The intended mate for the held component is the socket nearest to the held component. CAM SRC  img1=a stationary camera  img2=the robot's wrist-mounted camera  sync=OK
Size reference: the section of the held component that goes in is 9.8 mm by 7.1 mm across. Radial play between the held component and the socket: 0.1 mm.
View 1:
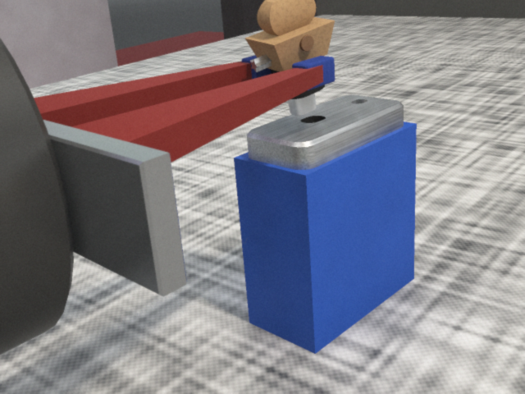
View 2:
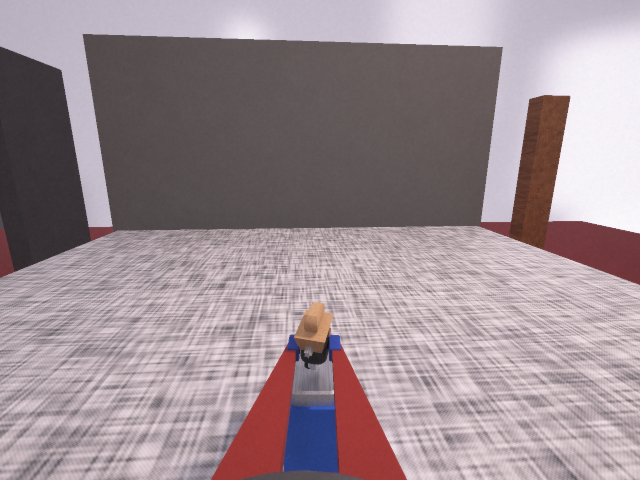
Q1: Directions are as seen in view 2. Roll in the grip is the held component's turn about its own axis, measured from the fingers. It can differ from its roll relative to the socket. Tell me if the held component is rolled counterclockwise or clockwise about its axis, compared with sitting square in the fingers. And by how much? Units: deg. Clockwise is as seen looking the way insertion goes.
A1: Clockwise, 13 degrees
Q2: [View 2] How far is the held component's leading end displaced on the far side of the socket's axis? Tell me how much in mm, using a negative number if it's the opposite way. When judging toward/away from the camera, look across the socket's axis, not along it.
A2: -8.4
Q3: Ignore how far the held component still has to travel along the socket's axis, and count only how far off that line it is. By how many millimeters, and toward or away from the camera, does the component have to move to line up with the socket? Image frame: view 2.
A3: 8.4 mm away from the camera.
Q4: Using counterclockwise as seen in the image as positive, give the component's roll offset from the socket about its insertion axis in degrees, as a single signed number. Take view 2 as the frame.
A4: -13
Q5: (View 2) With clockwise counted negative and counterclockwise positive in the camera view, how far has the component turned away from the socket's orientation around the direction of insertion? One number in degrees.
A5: -13°
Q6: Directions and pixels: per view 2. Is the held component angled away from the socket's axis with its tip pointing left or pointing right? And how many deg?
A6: 0 degrees
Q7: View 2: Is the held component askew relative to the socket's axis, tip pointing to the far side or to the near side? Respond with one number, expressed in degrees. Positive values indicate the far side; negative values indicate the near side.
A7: 10
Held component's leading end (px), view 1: [303, 110]
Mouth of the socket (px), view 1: [313, 119]
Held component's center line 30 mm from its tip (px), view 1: [288, 24]
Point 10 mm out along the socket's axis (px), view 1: [311, 91]
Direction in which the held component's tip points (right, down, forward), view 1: [0.19, 0.85, 0.49]
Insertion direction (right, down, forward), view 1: [0.07, 0.92, 0.38]
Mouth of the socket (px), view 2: [310, 363]
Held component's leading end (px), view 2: [314, 364]
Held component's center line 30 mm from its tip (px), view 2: [314, 322]
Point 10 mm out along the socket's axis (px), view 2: [310, 349]
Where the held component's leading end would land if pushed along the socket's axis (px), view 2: [314, 372]
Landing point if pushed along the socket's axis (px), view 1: [304, 126]
